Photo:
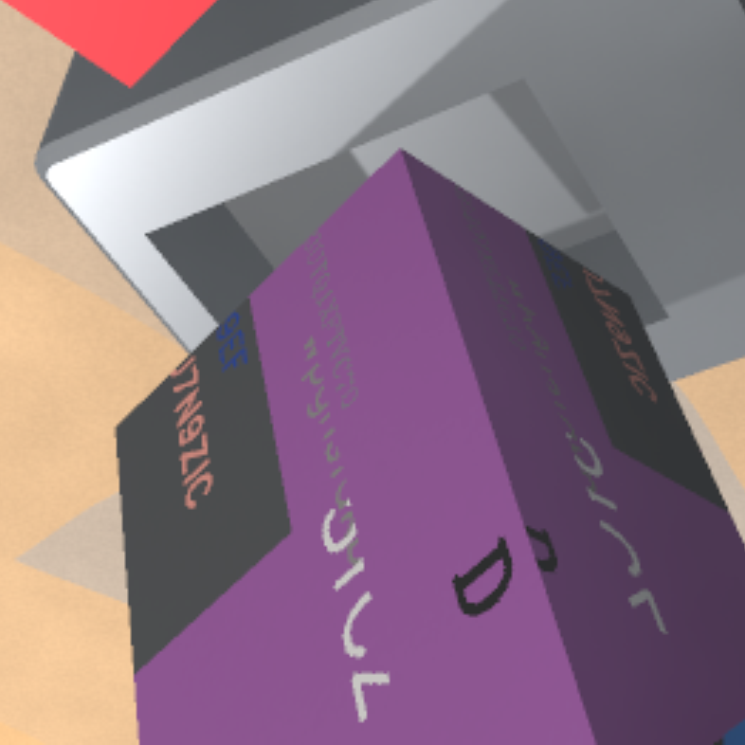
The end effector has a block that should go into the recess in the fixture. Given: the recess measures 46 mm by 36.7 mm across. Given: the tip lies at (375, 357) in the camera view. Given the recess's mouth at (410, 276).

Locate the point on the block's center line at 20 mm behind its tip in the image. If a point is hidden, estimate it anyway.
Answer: (414, 506)
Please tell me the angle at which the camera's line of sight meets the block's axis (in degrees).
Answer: 45
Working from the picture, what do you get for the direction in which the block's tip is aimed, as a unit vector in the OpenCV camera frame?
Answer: [-0.21, -0.55, 0.81]
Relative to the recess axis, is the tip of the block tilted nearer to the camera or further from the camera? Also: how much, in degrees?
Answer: 1 deg further
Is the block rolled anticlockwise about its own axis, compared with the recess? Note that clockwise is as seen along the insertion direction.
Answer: yes
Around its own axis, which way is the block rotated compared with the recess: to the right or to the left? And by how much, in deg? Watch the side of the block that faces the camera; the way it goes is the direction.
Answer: 18 deg left
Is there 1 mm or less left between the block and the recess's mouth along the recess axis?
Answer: no
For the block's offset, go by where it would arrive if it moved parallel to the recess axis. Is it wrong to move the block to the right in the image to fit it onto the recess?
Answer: No
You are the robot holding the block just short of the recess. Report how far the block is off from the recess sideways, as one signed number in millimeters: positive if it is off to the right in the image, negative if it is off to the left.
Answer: -3 mm
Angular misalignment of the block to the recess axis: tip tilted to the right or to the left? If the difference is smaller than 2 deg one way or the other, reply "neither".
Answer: left
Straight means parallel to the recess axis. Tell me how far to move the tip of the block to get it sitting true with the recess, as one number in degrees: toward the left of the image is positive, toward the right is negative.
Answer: -14°
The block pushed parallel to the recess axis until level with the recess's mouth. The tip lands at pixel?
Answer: (382, 271)
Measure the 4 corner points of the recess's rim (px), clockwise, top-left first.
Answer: (144, 234), (523, 78), (669, 317), (315, 443)
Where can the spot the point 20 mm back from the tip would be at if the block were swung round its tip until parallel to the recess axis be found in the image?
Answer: (362, 510)
